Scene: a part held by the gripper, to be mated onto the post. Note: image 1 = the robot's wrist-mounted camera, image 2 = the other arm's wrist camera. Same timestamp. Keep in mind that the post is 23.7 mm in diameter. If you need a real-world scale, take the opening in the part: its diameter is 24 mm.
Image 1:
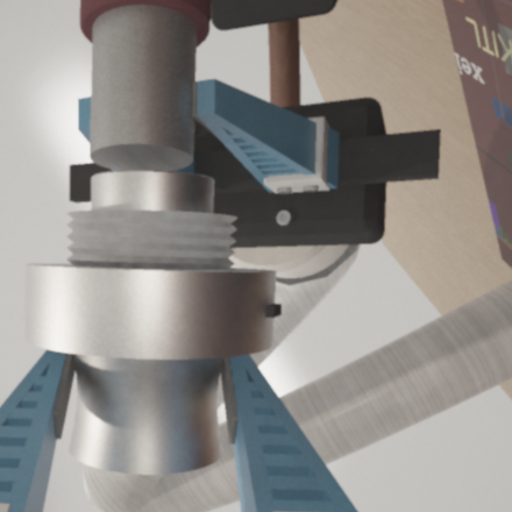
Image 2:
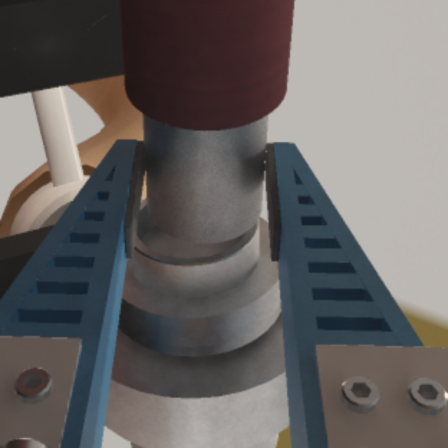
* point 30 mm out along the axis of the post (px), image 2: (203, 300)
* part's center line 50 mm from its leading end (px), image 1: (147, 391)
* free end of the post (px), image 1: (141, 159)
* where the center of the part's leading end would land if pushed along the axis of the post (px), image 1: (153, 159)
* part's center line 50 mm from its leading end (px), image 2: (201, 387)
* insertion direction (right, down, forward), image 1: [0.03, -1.00, -0.03]
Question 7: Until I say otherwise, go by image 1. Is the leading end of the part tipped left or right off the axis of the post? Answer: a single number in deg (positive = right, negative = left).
0
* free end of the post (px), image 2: (204, 203)
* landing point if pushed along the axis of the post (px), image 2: (191, 206)
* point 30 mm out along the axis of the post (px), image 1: (137, 290)
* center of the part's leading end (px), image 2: (191, 221)
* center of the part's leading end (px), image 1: (153, 178)
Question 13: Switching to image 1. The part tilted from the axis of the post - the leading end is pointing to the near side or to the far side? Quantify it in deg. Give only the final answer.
near side, 7 degrees
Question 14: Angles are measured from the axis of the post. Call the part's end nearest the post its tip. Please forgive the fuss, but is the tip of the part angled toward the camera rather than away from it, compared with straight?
Yes
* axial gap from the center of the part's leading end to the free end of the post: 4.3 mm
